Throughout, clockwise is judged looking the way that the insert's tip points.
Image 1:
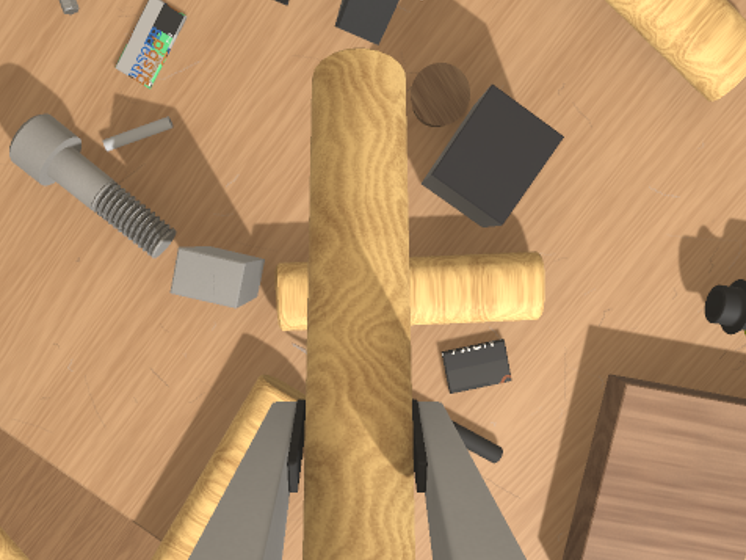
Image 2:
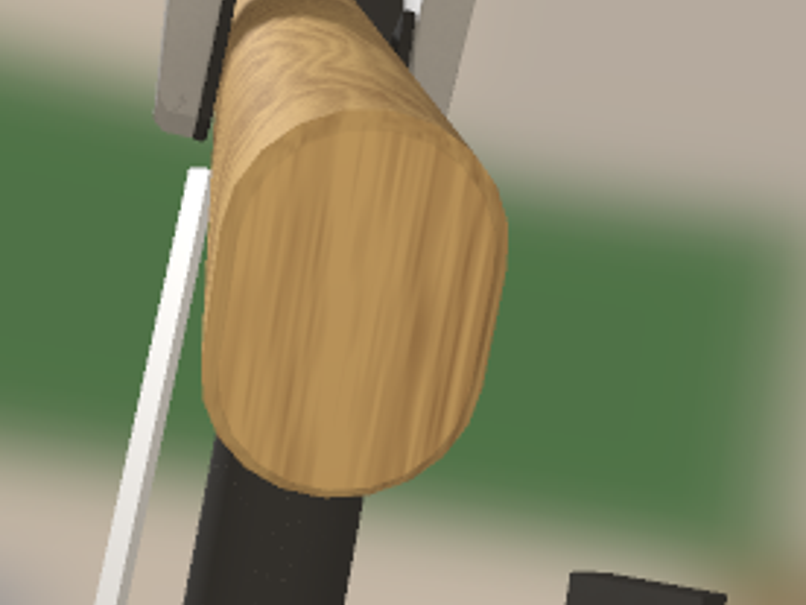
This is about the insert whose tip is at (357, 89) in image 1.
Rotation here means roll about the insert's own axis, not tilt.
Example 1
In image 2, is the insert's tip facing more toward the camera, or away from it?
toward
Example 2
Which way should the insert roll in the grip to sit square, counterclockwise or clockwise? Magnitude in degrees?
5° counterclockwise
